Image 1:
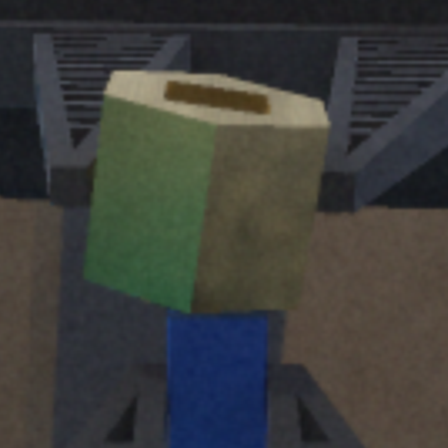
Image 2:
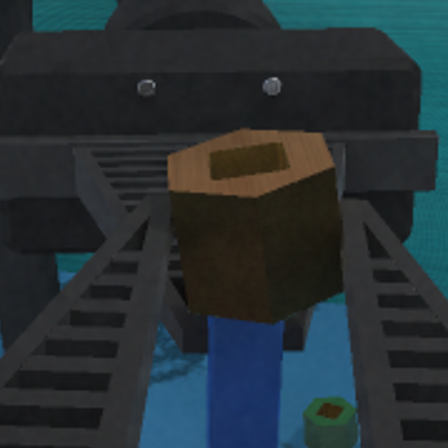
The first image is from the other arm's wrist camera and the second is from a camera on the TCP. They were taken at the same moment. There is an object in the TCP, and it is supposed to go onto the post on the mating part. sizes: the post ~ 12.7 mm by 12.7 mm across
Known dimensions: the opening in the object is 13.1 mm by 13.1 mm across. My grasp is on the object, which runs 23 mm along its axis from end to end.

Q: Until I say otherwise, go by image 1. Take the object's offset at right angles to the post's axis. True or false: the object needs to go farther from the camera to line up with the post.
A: False

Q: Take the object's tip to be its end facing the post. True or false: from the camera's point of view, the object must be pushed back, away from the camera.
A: False

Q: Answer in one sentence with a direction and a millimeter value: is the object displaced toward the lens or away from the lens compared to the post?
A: It is displaced 1.4 mm away from the lens.

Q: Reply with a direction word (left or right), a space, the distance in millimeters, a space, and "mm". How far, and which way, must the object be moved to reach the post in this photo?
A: right 3.2 mm

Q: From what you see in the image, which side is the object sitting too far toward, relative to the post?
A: The left

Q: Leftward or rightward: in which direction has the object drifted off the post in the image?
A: Leftward

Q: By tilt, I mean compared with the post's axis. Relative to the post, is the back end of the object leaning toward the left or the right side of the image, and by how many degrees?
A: Toward the right side, 8 degrees

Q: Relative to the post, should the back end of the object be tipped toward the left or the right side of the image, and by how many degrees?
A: Toward the left side, 8 degrees

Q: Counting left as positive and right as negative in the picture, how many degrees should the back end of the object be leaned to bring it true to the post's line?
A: 8°

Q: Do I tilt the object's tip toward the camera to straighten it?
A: Yes.
